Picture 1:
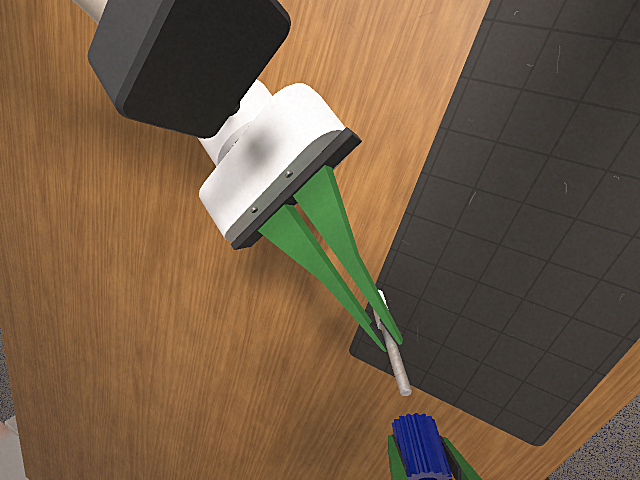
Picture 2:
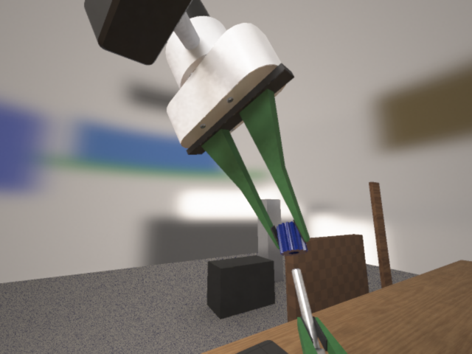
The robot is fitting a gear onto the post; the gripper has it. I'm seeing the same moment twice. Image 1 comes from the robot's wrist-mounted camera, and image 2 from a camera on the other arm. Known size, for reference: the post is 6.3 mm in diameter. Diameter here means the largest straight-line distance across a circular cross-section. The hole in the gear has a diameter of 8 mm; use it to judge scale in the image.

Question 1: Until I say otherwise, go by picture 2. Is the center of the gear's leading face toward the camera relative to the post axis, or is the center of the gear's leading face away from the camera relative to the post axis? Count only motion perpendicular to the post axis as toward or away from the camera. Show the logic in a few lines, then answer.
Picture 2: leading end at [294, 252], post at [295, 269]
Picture 1: leading end at [413, 423], post at [406, 393]
Let g be the gap along the axis, d the offset away from picture 2's camera, and s the offset to the right in picture 2
s ≈ 1.6 mm
In picture 2 it looks 11.3 mm out along the axis: 0.98 g - 0.19 d = 11.3
In picture 1 it looks 12.3 mm out along the axis: 0.9 g + 0.42 d + 0.07 s = 12.3
Solving: g = 12.1 mm, d = 3.0 mm
Answer: Away
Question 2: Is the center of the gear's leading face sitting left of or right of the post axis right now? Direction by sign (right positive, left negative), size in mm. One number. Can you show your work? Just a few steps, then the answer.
Leading end at [294, 252], post at [295, 269]
Gap along the axis ≈ 12.1 mm
Pushed straight on, it lands at [298, 270]
Its miss has a component of 2.3 px right
Scale that way ≈ 1.42 px/mm
Offset = 2.3 / 1.42 = 1.6 mm
Answer: 1.6
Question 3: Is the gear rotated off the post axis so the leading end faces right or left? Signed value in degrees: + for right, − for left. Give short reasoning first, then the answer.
Leading end at [294, 252]
20 mm back along its center line: [289, 227]
If it were straight, that would be at [287, 228]
The difference has a component of 1.3 px right
At about 1.24 px/mm, that's 1.3 / 1.24 = 1.0 mm
Its back end leans asin(1.0 / 20) = 3° that way, so its leading end points left
Answer: -3
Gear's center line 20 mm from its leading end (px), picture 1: [426, 476]
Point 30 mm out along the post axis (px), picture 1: [429, 467]
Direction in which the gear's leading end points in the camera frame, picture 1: [0.02, -0.54, 0.84]
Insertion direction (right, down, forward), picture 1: [-0.04, -0.54, 0.84]
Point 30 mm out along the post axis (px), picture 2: [286, 229]
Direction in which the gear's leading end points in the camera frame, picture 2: [0.03, 0.82, -0.58]
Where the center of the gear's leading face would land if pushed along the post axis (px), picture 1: [405, 397]
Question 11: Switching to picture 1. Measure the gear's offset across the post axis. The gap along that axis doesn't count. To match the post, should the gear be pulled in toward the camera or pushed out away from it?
Pulled in
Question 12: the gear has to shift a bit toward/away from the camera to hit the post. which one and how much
toward, 3.3 mm
